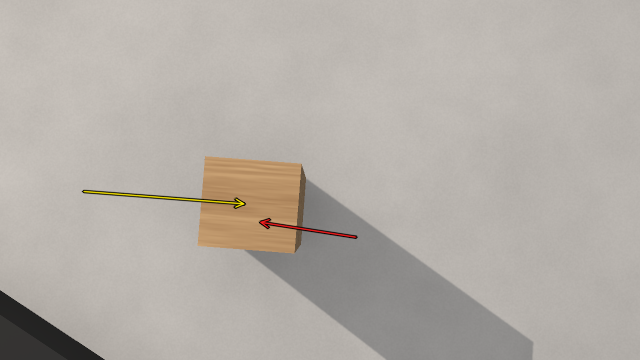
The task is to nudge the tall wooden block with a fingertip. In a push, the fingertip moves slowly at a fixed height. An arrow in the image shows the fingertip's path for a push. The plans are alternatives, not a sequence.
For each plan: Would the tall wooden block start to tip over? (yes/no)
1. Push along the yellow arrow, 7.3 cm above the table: yes
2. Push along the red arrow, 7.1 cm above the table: yes
